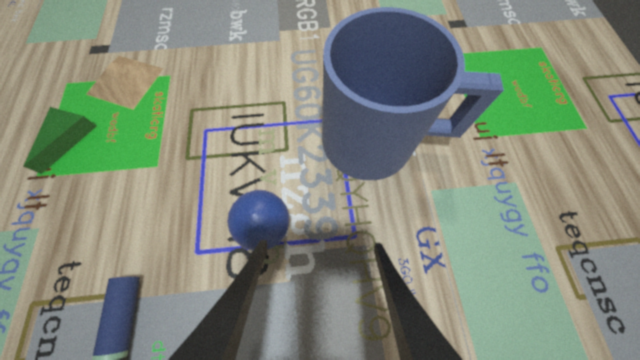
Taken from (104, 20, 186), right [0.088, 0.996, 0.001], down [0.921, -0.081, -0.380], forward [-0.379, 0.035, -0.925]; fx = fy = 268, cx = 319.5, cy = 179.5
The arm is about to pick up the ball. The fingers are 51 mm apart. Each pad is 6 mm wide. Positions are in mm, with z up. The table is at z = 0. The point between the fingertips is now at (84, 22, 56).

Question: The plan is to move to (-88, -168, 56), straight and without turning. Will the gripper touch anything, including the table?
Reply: No.

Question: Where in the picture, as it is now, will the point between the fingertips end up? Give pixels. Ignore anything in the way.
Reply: (25, 18)

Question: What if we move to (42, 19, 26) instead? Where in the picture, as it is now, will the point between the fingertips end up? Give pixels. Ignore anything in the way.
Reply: (309, 186)

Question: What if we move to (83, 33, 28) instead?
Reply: (338, 249)
